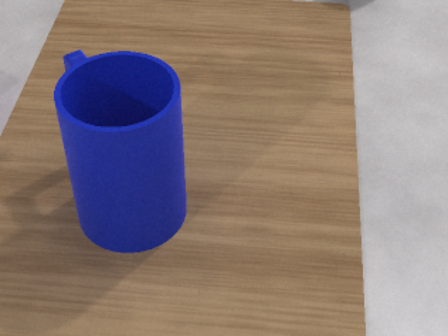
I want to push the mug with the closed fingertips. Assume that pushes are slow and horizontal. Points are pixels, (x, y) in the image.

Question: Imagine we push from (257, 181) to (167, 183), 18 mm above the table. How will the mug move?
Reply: It slides along with almost no turn.
